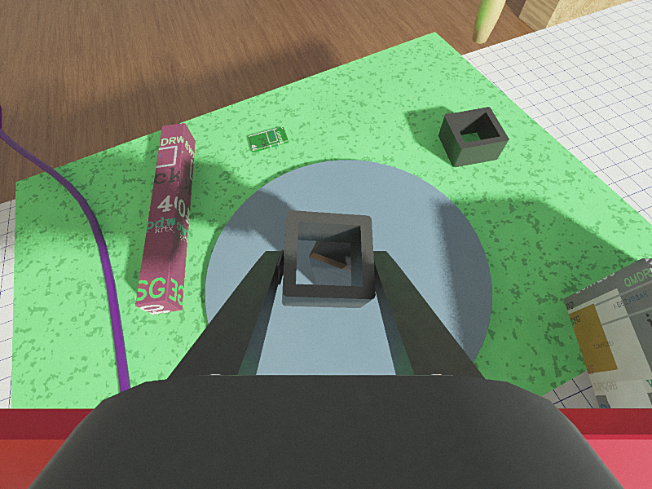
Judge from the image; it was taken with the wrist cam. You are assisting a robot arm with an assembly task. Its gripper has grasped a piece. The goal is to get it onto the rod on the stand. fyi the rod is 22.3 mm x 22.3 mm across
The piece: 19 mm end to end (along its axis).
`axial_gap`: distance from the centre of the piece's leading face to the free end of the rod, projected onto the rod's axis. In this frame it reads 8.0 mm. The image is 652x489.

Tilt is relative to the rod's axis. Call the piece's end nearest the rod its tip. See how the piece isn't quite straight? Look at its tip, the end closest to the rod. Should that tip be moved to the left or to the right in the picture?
Right
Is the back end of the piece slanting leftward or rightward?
It slants rightward.
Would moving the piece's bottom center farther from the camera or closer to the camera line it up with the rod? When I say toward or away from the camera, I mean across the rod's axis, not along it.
Farther
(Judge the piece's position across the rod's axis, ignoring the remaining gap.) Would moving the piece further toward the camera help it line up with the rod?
No
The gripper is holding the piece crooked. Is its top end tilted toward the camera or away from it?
toward
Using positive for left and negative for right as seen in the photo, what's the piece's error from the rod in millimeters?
+8.7 mm
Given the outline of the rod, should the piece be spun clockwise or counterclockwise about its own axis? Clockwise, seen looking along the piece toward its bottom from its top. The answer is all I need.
Clockwise
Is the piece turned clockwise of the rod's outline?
No.
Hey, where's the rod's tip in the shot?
x=339, y=243
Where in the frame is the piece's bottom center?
x=323, y=267
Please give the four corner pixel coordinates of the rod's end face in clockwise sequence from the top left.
x=329, y=221, x=364, y=233, x=350, y=266, x=313, y=252
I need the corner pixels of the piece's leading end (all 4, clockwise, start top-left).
x=285, y=229, x=360, y=234, x=362, y=308, x=281, y=306
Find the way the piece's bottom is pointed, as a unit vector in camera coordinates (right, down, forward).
[-0.14, 0.35, 0.92]
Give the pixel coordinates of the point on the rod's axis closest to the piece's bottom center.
x=338, y=234
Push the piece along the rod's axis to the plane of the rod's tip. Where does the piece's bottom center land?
x=324, y=274
